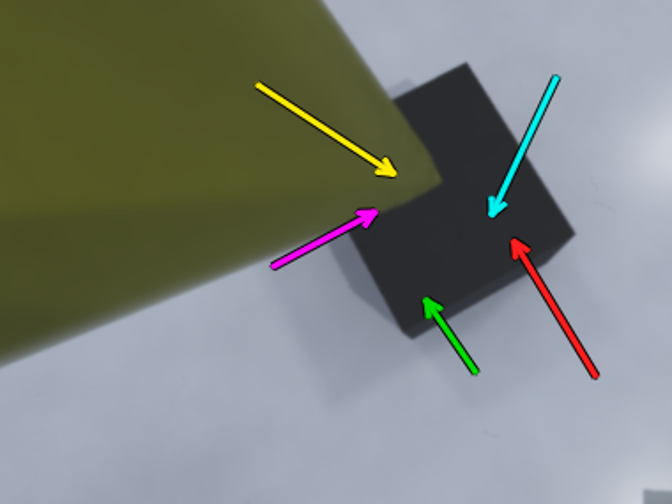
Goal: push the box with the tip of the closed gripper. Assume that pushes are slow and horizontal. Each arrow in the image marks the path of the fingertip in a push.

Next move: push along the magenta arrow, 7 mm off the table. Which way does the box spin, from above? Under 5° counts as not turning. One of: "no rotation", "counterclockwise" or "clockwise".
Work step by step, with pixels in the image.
The push goes from (273, 266) to (374, 212).
In the image, it goes mostly right.
The center of mass is at (437, 211). Projected to the push's height, it's at (438, 223).
The push's line passes above the center of mass.
Pushing right, above the center of mass, turns it clockwise.
Answer: clockwise
